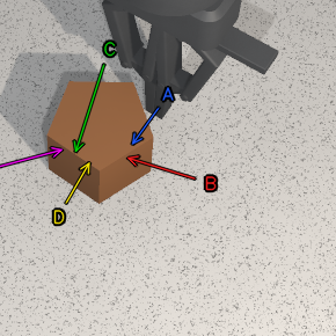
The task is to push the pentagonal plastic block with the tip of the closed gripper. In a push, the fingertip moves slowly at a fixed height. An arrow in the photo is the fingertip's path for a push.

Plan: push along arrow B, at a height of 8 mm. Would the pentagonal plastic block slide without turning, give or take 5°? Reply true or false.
true

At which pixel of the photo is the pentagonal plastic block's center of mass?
[100, 138]

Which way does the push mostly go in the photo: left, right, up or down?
left
